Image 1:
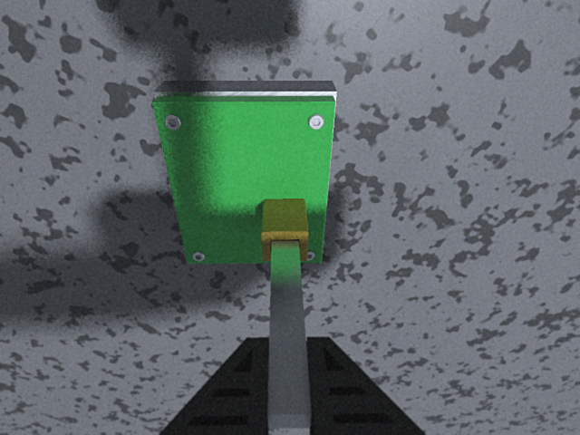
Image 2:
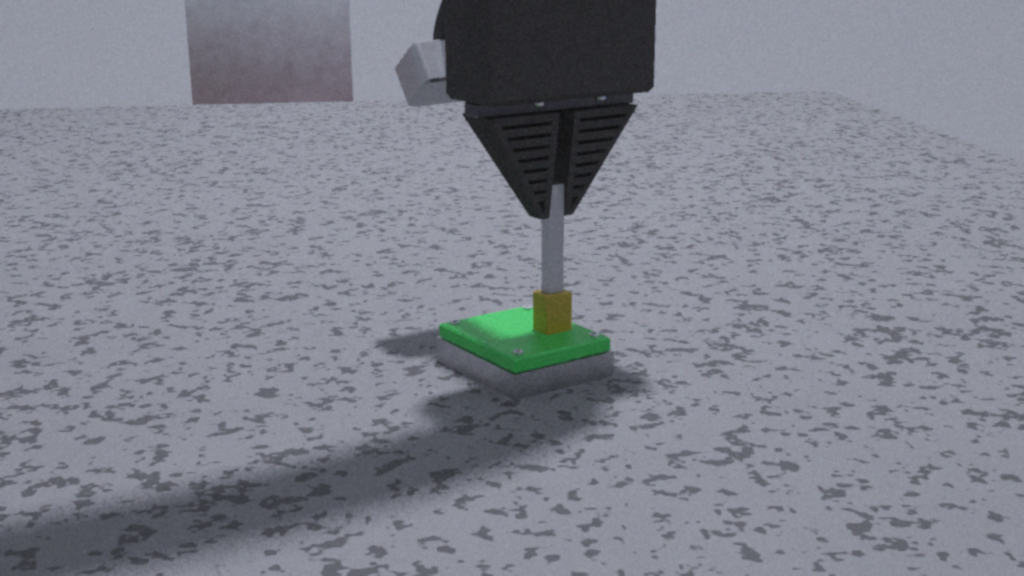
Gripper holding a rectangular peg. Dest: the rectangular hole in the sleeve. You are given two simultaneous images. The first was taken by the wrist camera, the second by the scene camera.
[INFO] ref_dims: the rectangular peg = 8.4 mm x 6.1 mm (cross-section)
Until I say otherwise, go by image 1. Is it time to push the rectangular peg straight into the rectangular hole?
Yes. It's lined up and straight, so push it straight in.
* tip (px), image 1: [285, 247]
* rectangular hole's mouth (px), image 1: [285, 247]
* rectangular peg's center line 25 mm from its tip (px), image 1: [286, 313]
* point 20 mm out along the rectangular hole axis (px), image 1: [286, 297]
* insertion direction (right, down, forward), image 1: [-0.01, -0.59, 0.81]
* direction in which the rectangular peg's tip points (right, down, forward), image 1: [-0.02, -0.59, 0.81]
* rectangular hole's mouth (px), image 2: [552, 291]
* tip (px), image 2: [552, 291]
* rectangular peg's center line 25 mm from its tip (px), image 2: [552, 239]
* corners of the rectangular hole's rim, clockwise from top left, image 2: [540, 291], [555, 288], [563, 291], [548, 294]
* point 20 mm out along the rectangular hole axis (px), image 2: [552, 250]
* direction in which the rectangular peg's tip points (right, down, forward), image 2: [0.00, 0.96, 0.28]
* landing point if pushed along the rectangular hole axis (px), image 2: [552, 291]
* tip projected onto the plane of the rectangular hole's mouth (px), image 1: [285, 247]
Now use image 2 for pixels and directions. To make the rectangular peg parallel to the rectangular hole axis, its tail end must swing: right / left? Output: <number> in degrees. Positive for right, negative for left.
0
